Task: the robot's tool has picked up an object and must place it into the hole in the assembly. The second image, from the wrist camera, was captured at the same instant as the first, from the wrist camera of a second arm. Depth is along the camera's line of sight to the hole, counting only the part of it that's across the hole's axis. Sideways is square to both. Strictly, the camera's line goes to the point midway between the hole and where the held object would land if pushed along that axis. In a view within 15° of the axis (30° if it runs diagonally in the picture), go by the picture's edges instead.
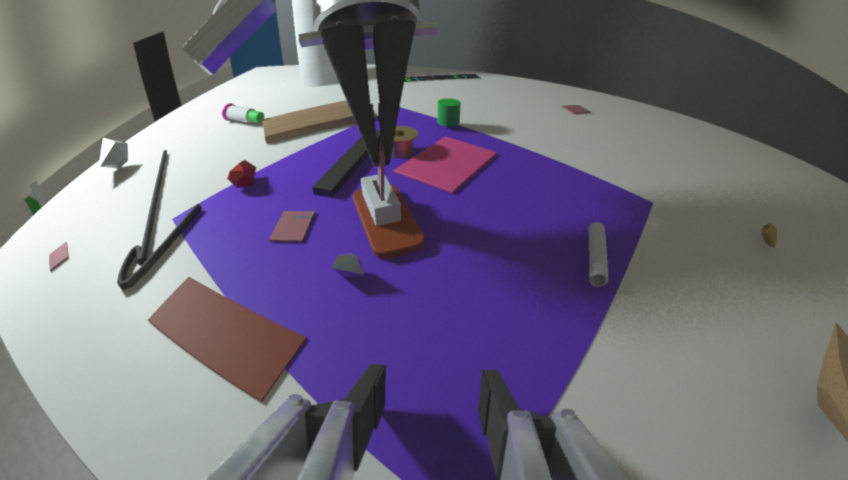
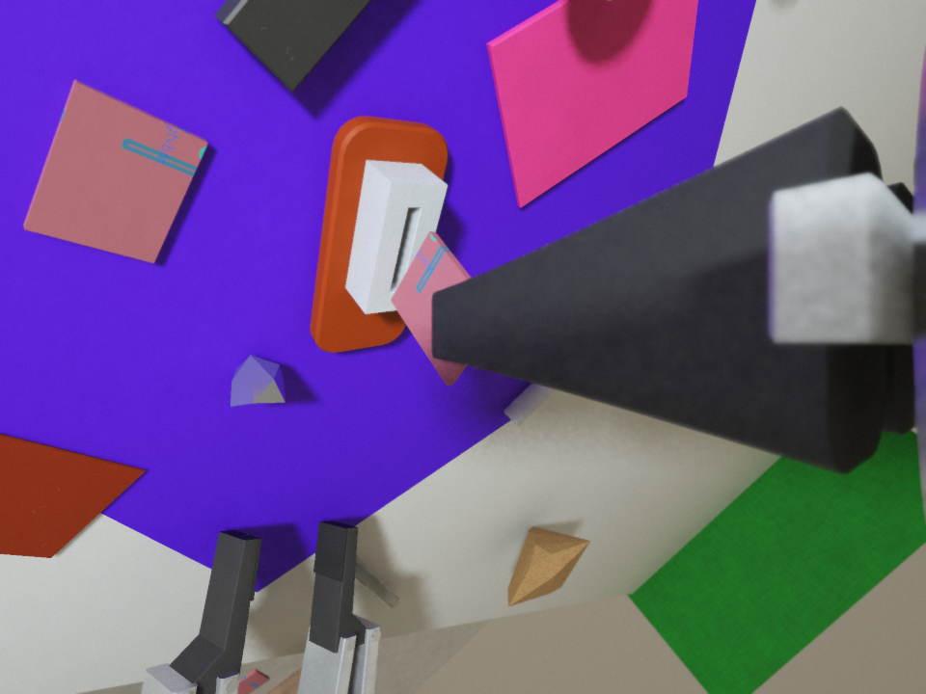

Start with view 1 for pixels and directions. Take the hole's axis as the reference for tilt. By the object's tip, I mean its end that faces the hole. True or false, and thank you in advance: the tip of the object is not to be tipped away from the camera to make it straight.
True
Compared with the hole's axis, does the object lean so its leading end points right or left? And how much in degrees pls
4 deg left
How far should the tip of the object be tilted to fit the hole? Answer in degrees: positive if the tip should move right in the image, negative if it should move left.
+4°
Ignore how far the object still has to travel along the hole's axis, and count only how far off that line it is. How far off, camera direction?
2.3 mm too close to the camera.
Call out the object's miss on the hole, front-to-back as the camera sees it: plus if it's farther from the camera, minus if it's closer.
-2.3 mm
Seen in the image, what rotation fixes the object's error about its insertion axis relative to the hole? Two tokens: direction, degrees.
anticlockwise 10
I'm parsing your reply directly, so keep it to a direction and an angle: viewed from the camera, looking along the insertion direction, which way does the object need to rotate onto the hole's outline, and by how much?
counterclockwise 10°
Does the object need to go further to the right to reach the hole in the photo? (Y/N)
N
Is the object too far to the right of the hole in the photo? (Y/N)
Y
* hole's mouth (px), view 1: (379, 189)
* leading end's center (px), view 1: (380, 186)
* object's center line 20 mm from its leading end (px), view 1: (381, 162)
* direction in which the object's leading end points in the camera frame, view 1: [-0.08, 0.64, 0.76]
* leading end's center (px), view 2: (411, 267)
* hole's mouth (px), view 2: (404, 252)
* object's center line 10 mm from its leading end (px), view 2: (429, 292)
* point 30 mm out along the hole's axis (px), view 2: (465, 315)
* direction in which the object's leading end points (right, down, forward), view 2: [-0.51, -0.72, 0.46]
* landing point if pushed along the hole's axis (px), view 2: (405, 260)
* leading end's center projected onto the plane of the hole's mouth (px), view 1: (381, 191)
